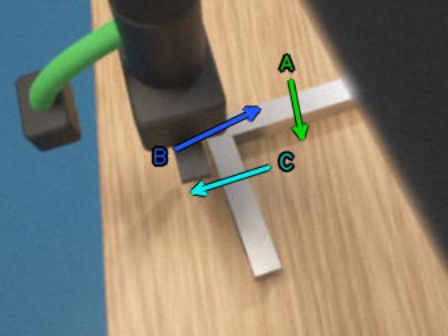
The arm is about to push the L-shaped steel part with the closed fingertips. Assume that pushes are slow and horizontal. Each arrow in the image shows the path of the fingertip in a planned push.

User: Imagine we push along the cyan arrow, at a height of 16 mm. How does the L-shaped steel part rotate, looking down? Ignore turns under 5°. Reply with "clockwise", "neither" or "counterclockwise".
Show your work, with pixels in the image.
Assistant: The push goes from [268, 167] to [193, 191].
In the image, it goes mostly left.
The center of mass is at [275, 148].
The push's line passes below the center of mass.
Pushing left, below the center of mass, turns it clockwise.
Answer: clockwise
